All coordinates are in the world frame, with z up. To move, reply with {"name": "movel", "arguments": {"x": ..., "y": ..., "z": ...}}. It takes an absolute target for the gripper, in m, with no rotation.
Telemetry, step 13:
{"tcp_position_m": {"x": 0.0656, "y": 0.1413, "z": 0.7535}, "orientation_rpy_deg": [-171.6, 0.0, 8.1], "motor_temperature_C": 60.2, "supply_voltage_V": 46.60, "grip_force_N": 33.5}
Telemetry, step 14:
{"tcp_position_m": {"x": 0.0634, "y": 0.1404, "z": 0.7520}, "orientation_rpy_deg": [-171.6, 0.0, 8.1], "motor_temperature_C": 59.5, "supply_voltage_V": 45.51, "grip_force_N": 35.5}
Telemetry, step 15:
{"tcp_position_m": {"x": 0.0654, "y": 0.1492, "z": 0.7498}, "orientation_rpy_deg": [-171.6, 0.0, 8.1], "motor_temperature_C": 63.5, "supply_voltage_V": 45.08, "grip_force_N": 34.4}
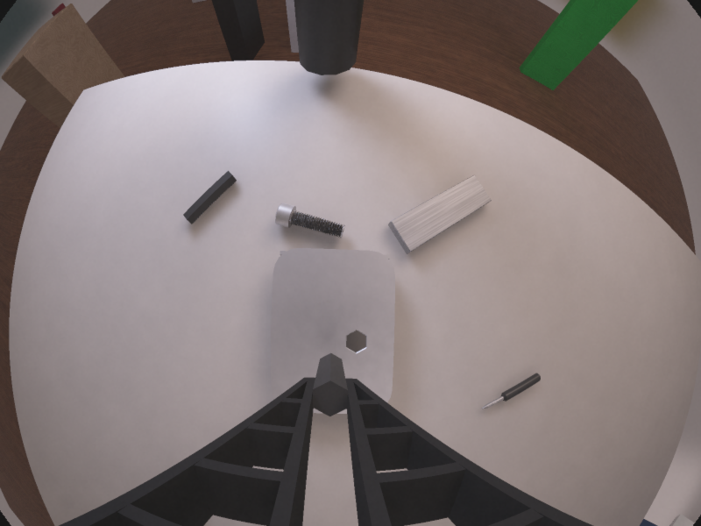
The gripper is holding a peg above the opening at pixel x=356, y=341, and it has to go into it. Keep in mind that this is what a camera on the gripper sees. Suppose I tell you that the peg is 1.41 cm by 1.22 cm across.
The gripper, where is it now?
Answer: {"x": 0.0654, "y": 0.1492, "z": 0.7498}

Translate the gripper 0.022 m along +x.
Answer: {"name": "movel", "arguments": {"x": 0.0874, "y": 0.1492, "z": 0.7498}}
